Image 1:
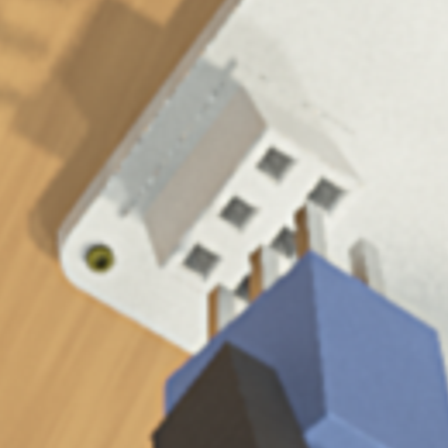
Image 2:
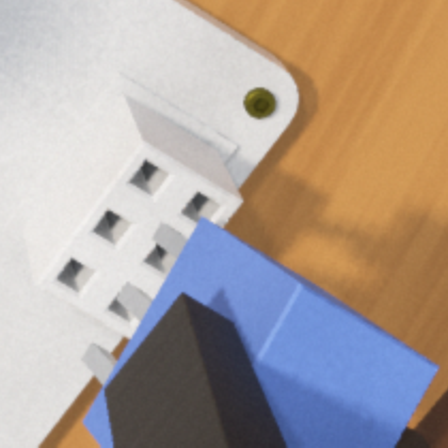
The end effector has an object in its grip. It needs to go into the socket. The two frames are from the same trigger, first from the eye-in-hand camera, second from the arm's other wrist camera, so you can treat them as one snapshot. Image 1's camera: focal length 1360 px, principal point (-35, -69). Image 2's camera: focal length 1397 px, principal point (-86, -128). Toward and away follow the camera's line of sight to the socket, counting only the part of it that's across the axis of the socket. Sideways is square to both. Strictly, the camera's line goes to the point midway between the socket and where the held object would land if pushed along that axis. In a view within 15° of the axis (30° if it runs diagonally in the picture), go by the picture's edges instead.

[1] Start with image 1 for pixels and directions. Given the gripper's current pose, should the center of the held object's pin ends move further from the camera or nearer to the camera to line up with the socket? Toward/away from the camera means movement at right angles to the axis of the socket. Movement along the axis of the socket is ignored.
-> further

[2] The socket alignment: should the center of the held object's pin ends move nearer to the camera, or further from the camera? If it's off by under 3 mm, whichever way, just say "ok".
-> ok

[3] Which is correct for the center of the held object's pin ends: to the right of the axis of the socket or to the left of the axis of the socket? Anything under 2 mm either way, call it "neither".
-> neither

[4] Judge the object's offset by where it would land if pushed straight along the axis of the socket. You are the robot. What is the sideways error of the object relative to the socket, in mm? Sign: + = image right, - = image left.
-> +1 mm

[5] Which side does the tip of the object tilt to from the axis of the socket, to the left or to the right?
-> right

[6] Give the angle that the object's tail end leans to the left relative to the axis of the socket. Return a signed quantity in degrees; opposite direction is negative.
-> 15

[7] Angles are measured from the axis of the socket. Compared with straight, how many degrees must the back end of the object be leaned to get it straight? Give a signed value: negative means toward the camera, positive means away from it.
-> -7°

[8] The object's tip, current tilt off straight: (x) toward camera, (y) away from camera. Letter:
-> x
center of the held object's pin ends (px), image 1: (290, 270)
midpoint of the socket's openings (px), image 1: (262, 228)
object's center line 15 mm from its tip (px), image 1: (297, 365)
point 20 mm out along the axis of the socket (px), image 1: (305, 312)
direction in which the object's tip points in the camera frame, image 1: [0.15, -0.47, 0.87]
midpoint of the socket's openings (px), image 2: (138, 244)
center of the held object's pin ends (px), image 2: (157, 310)
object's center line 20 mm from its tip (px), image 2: (231, 378)
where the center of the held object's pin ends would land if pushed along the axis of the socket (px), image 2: (137, 253)
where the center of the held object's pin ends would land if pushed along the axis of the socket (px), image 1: (264, 220)

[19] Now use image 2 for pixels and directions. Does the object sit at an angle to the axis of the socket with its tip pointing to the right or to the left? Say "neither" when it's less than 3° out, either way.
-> left

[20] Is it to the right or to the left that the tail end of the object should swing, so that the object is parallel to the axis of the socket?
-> left
